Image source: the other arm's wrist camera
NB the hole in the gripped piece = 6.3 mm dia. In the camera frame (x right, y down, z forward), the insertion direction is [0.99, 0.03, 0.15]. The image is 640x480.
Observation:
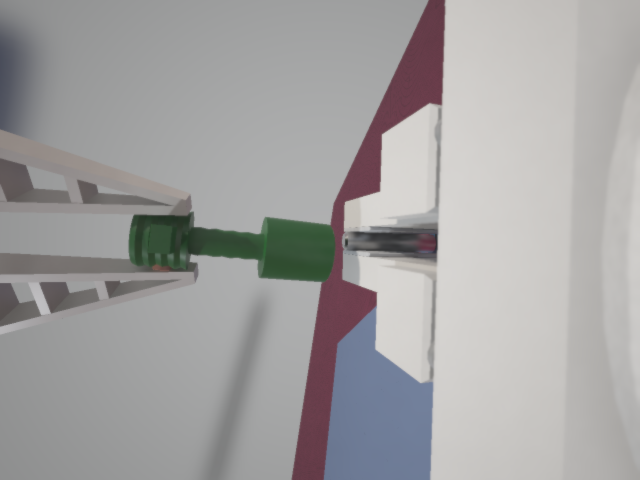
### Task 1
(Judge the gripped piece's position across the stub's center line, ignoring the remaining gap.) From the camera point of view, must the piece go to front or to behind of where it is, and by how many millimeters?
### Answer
To behind, 3.0 mm

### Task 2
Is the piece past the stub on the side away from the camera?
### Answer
No

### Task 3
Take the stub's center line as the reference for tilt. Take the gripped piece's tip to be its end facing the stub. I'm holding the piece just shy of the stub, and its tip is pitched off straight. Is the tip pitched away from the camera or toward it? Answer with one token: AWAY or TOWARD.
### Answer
AWAY

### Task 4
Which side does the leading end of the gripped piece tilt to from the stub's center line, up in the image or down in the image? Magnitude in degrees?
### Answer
Down, 4°

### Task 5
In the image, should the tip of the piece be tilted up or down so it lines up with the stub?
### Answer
up

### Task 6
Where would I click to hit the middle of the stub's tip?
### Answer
[343, 240]

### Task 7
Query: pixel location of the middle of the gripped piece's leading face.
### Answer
[325, 253]

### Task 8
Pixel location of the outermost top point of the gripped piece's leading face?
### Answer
[328, 224]

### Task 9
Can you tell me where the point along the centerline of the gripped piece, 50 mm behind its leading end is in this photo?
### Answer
[145, 236]

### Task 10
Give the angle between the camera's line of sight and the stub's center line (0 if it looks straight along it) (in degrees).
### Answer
78°

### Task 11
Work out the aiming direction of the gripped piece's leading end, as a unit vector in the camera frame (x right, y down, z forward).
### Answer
[0.95, 0.10, 0.30]

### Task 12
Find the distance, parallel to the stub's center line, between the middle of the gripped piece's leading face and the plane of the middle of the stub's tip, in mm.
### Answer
6.3 mm

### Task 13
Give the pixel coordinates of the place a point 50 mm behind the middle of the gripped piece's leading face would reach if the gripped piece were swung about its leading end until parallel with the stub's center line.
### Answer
[153, 248]

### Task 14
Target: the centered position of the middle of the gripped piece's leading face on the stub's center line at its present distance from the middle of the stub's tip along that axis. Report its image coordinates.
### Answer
[324, 240]

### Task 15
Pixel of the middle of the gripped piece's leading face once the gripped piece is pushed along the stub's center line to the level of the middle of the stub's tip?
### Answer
[345, 253]
